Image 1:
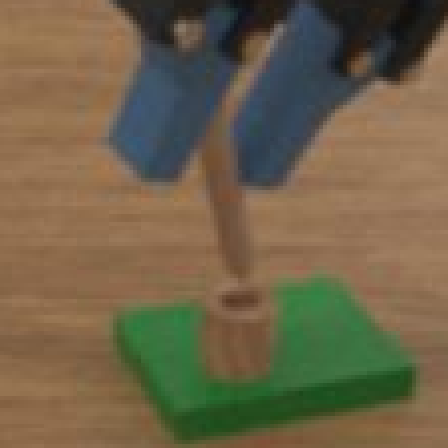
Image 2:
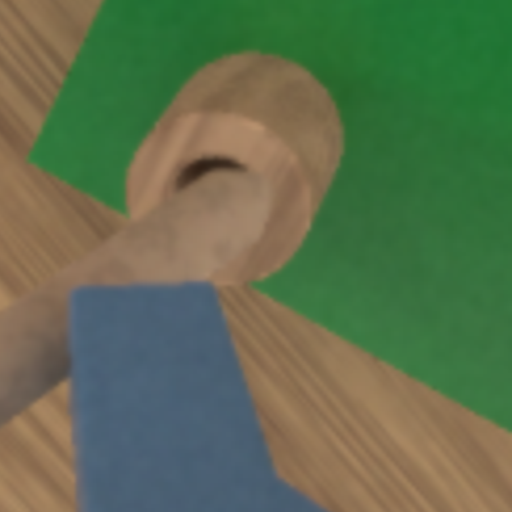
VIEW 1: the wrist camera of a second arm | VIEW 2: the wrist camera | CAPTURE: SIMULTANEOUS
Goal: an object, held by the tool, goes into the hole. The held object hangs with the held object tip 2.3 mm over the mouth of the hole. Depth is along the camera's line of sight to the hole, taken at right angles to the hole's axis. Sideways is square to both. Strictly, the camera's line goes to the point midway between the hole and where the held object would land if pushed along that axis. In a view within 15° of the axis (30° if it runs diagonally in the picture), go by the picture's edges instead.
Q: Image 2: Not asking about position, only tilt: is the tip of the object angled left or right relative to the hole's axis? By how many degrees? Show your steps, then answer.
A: Tip at [258, 188]
20 mm back along its center line: [87, 307]
If it were straight, that would be at [191, 309]
The difference has a component of 92.2 px left
At about 15.28 px/mm, that's 92.2 / 15.28 = 6.0 mm
Its back end leans asin(6.0 / 20) = 17° that way, so its tip points right
Answer: right, 17 degrees
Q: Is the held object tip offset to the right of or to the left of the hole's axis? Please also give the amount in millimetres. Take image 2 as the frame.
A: right, 2.3 mm
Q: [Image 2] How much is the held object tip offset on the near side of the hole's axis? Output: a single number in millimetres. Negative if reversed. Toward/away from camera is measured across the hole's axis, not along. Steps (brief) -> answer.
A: Image 2: tip at [258, 188], hole at [215, 203]
Image 1: tip at [243, 275], hole at [239, 298]
Let g be the gap along the axis, d the offset away from image 2's camera, and s the offset to the right in image 2
s ≈ 2.3 mm
In image 2 it looks -2.5 mm out along the axis: 0.45 g + 0.89 d - 0.02 s = -2.5
In image 1 it looks 4.1 mm out along the axis: 0.88 g - 0.43 d + 0.19 s = 4.1
Solving: g = 2.3 mm, d = -3.9 mm
Answer: 3.9
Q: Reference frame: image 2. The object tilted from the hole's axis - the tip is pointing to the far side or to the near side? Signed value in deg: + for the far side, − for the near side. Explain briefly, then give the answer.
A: Tip at [258, 188]
20 mm back along its center line: [87, 307]
If it were straight, that would be at [191, 309]
The difference has a component of 61.5 px to the far side
At about 13.19 px/mm, that's 61.5 / 13.19 = 4.7 mm
Its back end leans asin(4.7 / 20) = 14° that way, so its tip points to the near side
Answer: -14
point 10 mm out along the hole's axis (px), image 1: [242, 247]
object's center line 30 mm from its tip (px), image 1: [216, 152]
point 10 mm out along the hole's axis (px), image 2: [182, 258]
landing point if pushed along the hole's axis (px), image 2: [265, 176]
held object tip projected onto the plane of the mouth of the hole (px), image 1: [243, 286]
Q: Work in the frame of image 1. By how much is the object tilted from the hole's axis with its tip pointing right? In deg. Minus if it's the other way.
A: 11
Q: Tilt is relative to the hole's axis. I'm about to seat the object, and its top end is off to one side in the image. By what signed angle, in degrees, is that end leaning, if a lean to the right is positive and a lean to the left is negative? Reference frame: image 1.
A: -11°
